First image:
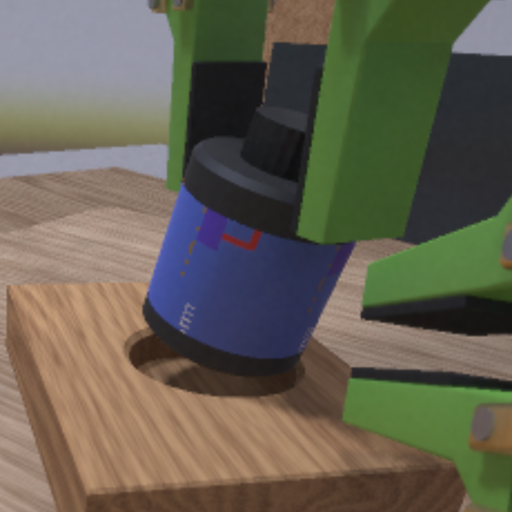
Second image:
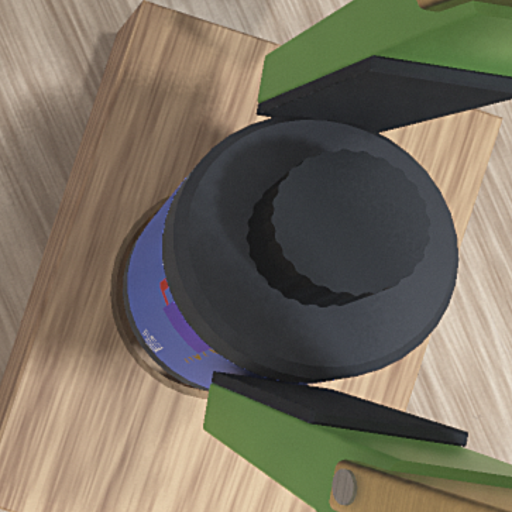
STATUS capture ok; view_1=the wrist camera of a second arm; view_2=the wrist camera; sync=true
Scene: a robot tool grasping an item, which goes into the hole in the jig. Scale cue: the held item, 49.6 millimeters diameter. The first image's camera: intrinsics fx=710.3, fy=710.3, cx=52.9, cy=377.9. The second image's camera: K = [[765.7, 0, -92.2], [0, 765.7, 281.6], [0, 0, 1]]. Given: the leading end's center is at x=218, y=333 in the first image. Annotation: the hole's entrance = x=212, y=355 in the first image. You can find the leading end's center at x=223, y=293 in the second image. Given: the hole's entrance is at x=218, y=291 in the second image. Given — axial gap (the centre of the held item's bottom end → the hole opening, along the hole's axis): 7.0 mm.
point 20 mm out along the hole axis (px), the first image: x=222, y=295
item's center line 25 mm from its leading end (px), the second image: x=261, y=272
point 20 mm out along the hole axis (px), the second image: x=253, y=292
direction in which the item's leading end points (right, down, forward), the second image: [0.08, 0.20, 0.98]
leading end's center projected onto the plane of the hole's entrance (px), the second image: x=212, y=293
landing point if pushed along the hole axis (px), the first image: x=215, y=354
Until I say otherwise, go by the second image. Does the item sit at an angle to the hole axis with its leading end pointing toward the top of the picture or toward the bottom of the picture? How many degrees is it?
11.2° down
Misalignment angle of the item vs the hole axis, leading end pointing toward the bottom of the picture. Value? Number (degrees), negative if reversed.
+11.2
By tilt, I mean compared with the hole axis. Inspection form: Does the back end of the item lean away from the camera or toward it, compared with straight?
The back end leans 4.7° toward the camera.
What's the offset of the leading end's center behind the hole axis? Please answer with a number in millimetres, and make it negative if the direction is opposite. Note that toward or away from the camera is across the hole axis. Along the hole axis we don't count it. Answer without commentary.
-1.5
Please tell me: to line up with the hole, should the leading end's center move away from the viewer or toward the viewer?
away
